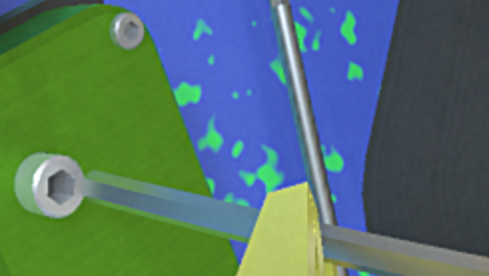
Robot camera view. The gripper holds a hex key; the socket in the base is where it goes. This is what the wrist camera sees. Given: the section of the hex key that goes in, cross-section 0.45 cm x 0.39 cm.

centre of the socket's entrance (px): (61, 187)
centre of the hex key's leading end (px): (90, 185)

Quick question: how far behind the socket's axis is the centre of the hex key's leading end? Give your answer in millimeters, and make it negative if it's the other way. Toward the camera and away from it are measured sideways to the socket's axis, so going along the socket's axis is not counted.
3.1
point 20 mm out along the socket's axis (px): (148, 202)
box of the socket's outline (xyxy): [47, 169, 74, 204]
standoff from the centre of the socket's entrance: 2.5 mm
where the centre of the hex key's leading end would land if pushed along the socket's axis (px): (80, 183)
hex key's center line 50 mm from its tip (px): (398, 259)

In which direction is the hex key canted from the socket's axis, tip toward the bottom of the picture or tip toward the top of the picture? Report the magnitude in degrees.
up, 3°

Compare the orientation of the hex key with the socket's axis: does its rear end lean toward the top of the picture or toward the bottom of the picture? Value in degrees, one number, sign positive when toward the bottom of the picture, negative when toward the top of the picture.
3

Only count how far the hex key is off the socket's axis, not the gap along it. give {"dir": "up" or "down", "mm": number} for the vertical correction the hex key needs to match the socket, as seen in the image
{"dir": "down", "mm": 0.9}

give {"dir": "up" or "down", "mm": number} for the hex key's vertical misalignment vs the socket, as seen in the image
{"dir": "up", "mm": 0.9}
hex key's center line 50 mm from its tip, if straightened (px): (365, 227)
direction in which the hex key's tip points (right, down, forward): [-0.79, -0.08, 0.60]

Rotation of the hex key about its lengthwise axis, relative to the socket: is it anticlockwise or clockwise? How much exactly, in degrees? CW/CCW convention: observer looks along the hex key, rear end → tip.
0°

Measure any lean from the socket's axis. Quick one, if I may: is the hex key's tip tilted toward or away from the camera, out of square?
Toward

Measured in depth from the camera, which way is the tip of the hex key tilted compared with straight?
Toward the camera
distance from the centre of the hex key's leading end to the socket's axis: 3.2 mm
